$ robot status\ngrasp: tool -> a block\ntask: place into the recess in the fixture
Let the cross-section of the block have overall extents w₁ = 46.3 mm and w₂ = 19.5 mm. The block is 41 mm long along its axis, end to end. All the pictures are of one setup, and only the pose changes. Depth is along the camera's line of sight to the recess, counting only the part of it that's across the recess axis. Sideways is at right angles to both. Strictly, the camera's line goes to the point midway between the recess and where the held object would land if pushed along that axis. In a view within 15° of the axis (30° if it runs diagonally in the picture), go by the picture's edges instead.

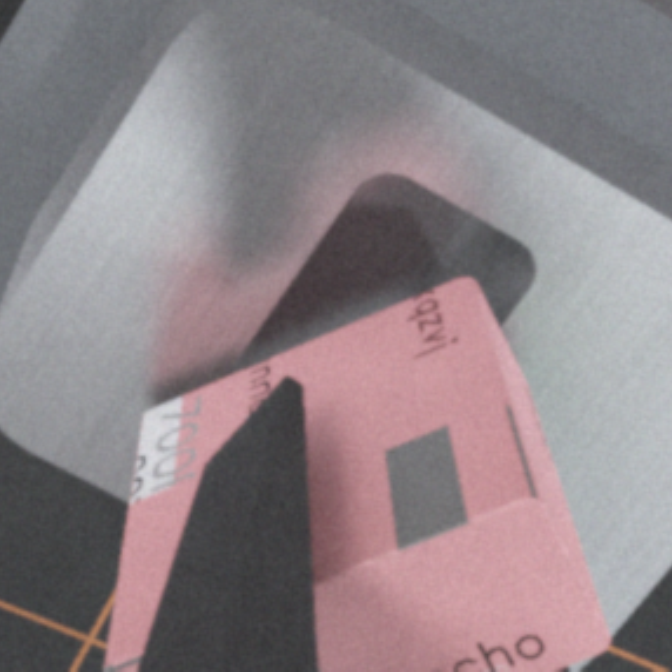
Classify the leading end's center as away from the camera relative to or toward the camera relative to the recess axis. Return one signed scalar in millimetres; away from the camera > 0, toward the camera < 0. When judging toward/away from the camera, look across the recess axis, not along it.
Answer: 3

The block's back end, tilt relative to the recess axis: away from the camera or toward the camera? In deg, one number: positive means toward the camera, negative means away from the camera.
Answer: 0

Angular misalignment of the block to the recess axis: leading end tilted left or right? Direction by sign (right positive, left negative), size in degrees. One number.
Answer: 0

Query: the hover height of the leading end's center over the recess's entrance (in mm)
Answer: 3 mm

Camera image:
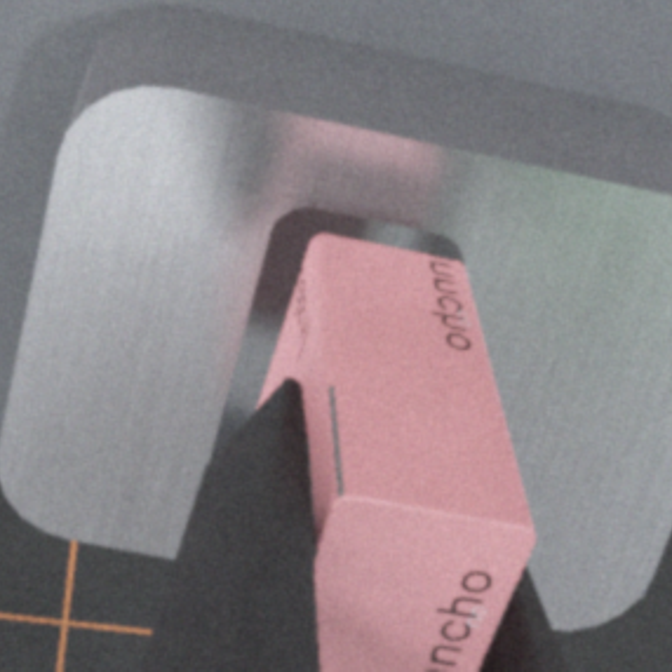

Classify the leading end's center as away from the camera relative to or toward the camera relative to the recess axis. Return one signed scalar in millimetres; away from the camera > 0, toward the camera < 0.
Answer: -6

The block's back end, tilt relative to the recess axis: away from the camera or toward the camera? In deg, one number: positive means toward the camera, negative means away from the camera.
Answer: -5

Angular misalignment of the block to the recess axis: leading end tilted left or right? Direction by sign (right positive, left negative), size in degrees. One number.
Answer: 0

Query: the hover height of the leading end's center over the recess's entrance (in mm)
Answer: 10 mm

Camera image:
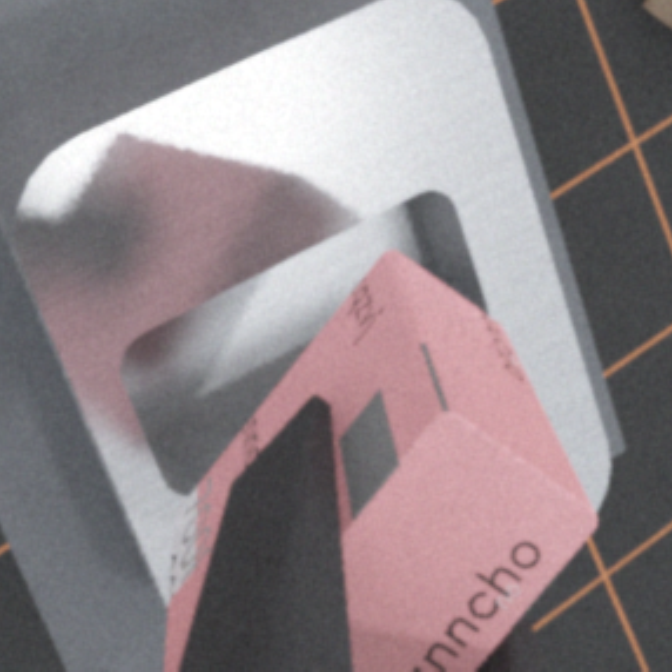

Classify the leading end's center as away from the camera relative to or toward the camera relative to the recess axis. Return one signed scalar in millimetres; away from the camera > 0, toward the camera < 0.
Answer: 1

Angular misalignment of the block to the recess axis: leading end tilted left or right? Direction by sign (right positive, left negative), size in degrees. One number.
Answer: 15

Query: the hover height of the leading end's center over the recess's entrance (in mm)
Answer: 17 mm

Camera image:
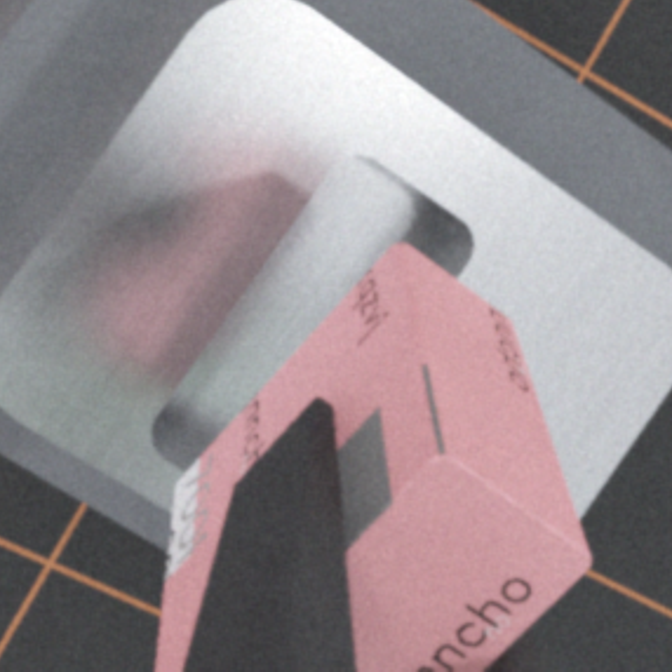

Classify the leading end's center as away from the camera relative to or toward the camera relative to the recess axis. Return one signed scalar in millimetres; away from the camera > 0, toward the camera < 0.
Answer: -2

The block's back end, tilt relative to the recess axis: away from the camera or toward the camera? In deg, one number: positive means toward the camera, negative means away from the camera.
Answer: -3

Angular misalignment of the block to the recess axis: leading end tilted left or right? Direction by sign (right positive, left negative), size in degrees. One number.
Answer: 14

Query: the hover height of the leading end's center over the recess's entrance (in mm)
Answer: 24 mm

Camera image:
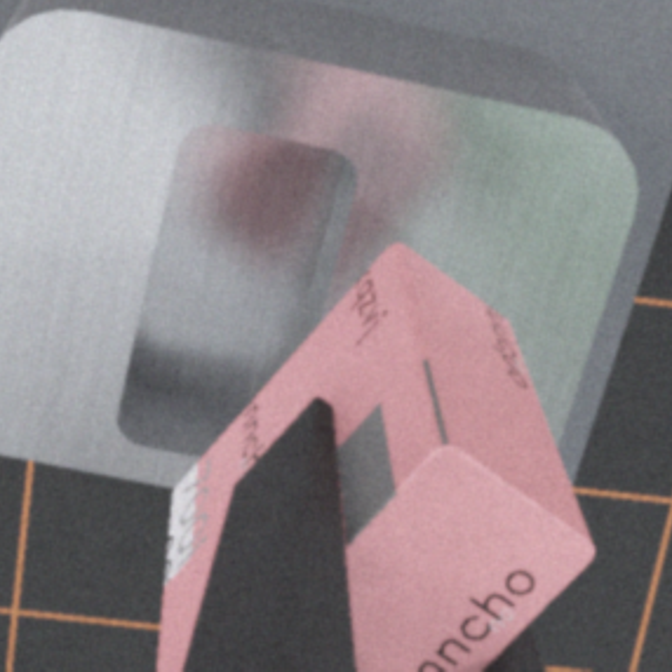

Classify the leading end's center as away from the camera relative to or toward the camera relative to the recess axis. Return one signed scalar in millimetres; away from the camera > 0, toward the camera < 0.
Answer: 2

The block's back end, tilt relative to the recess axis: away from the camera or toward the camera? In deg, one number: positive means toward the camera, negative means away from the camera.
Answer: 0

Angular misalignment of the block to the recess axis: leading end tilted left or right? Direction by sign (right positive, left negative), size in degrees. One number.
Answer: 0

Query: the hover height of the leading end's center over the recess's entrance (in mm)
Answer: 25 mm

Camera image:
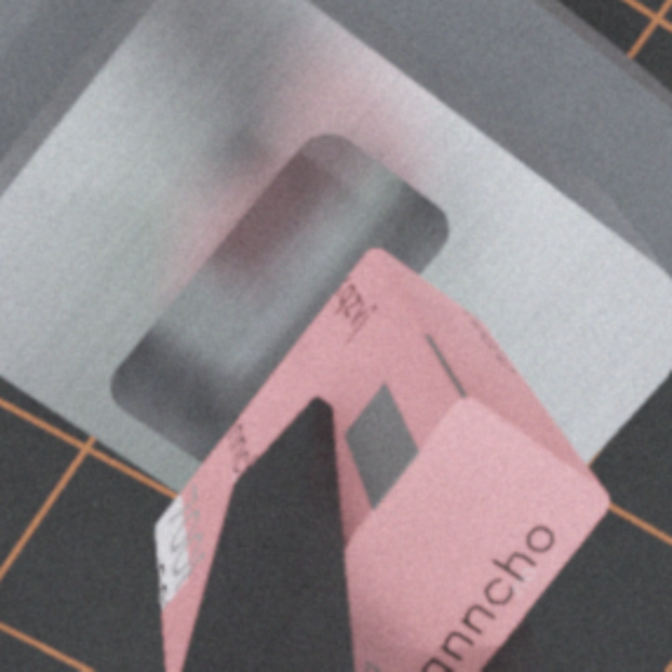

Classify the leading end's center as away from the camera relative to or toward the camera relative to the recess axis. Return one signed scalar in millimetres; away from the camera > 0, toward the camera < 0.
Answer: 4

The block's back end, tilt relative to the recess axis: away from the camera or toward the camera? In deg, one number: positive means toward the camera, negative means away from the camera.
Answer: 5

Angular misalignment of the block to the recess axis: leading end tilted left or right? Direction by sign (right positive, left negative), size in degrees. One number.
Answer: -5

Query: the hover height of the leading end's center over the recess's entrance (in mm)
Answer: 24 mm

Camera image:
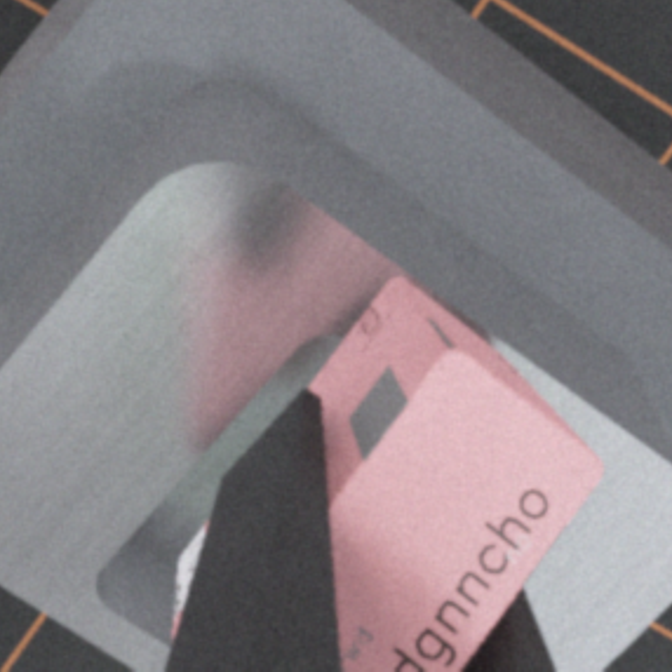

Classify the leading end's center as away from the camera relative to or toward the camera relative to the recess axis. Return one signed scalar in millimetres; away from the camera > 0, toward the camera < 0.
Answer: -12

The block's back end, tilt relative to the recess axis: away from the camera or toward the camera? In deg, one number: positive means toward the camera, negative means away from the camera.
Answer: 19

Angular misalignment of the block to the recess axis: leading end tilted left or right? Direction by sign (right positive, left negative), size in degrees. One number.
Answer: -3

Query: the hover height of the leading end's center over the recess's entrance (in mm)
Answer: 8 mm

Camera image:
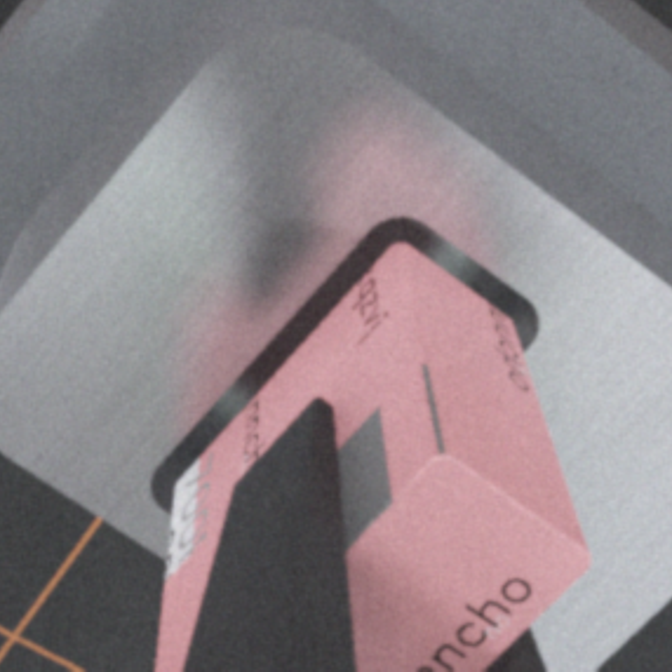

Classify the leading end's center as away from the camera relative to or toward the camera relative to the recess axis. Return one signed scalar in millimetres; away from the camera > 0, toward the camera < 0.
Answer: 0

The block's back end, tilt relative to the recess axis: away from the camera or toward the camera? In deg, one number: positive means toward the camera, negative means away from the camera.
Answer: 0

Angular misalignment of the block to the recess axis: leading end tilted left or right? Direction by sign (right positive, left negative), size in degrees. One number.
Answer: 0

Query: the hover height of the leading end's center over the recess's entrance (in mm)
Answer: 0 mm
